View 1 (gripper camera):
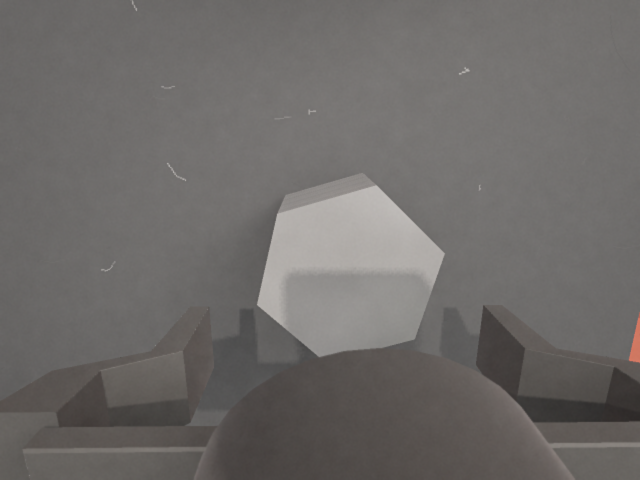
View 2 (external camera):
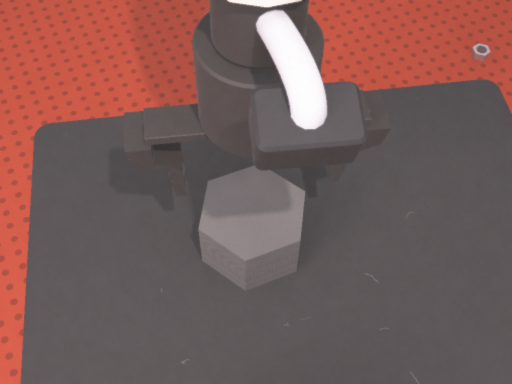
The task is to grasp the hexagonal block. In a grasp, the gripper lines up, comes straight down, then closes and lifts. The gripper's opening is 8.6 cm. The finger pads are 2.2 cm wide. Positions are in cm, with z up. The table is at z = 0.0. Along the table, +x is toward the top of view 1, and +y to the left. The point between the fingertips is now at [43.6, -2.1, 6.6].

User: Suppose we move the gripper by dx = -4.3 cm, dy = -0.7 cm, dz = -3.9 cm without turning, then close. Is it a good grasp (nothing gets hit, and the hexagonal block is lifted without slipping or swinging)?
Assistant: No.

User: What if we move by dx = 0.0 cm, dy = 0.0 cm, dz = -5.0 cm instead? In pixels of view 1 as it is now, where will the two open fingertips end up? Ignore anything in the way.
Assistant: [240, 279] and [433, 278]

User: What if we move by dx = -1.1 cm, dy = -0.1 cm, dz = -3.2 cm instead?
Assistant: [235, 322] and [446, 320]

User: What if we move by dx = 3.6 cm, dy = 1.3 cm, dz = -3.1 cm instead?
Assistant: [189, 208] and [420, 207]

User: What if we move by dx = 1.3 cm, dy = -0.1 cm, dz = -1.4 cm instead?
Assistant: [221, 284] and [468, 283]

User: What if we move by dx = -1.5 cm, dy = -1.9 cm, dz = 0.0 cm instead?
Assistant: [273, 378] and [531, 375]

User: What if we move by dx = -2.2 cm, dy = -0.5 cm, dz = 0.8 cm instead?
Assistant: [225, 413] and [496, 411]

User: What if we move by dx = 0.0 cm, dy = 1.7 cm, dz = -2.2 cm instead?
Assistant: [182, 307] and [411, 305]

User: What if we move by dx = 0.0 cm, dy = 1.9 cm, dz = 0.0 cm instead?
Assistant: [151, 337] and [420, 336]
